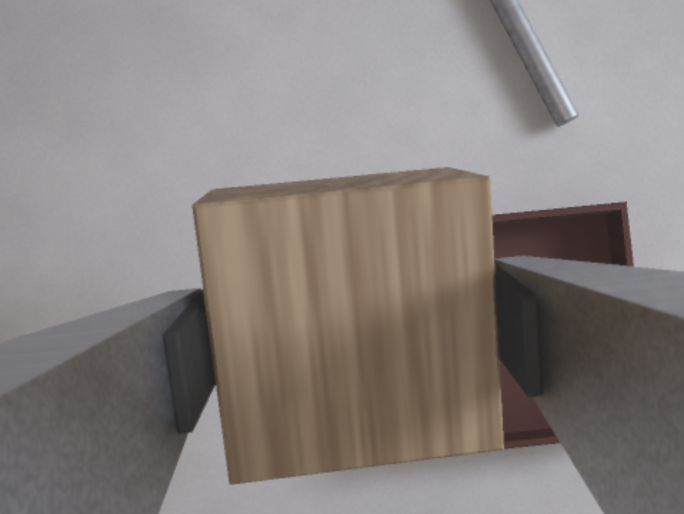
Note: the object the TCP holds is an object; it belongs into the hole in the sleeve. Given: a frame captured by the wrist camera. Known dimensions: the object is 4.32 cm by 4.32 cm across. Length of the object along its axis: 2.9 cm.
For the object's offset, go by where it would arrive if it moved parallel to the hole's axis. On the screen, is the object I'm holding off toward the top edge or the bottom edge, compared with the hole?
top
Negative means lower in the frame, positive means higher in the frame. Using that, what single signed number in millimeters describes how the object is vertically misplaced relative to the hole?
+8 mm
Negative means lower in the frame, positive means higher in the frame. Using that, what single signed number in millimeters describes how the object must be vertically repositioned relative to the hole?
-8 mm
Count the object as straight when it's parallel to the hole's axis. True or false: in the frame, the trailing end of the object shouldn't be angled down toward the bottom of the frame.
True
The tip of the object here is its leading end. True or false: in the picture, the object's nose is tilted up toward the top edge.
True
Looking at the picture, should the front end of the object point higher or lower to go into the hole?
lower
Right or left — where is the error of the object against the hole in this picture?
Left
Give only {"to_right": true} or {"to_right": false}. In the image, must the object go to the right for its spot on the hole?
{"to_right": true}
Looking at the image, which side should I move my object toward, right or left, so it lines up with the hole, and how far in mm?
Right, 42 mm
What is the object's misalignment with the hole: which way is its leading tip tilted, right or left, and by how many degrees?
Left, 5 degrees
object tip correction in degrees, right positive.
5
